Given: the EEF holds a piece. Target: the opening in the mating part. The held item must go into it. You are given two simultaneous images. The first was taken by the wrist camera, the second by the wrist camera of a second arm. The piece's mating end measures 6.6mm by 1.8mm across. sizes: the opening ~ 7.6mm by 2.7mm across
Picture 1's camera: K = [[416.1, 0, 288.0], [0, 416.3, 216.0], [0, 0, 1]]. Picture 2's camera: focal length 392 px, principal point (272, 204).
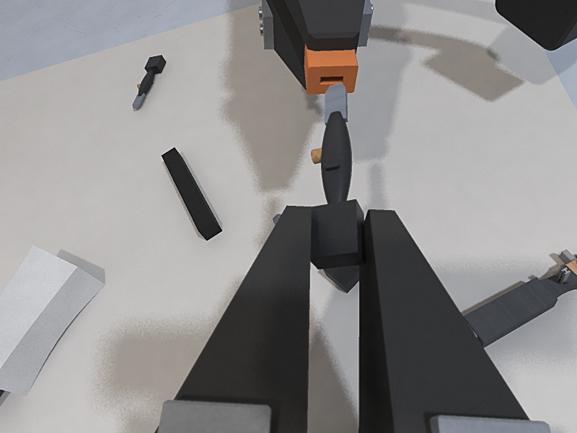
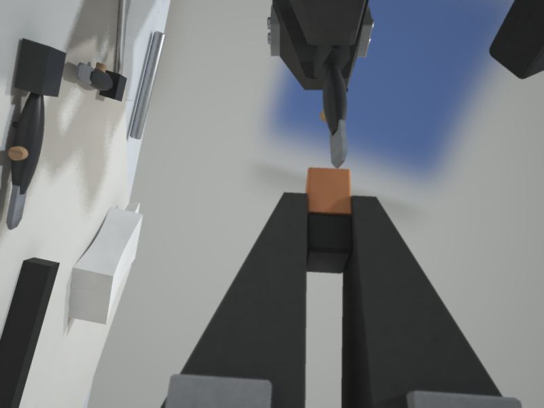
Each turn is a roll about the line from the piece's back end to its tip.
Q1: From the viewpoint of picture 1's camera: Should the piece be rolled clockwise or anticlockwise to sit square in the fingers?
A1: Clockwise
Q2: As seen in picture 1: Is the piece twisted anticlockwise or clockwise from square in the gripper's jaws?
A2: Anticlockwise
